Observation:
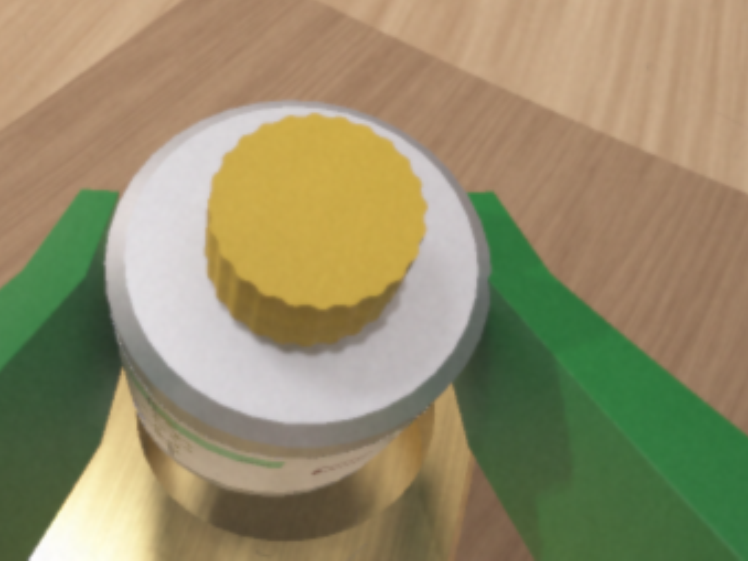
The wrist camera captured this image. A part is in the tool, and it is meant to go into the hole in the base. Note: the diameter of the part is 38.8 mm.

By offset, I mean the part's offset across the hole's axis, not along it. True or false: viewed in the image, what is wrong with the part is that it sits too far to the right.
False

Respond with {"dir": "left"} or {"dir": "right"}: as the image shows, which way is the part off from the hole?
{"dir": "left"}

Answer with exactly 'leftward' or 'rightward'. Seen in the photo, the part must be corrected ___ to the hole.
rightward

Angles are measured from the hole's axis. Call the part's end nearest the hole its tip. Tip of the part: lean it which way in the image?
Right

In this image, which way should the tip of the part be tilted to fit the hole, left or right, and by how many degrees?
Right, 4.9 degrees

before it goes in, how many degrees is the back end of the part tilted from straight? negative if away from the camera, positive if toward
+12.2°

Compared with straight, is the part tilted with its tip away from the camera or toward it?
It's tilted with its tip away from the camera.

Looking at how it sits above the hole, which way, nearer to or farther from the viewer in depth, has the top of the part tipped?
Toward the viewer
